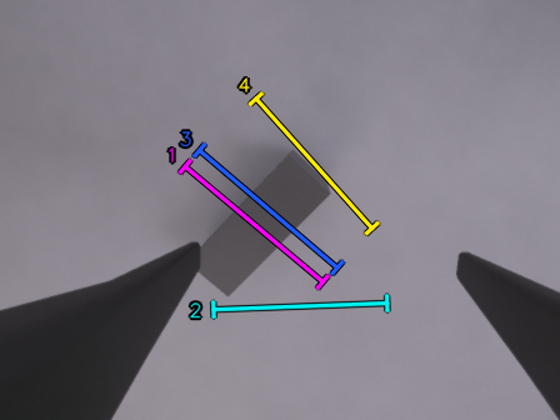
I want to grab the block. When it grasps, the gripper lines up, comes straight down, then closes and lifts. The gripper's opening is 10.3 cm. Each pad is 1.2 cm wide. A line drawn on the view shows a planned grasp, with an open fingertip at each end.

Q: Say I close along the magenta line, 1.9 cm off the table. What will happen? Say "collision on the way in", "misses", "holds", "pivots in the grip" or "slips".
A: holds
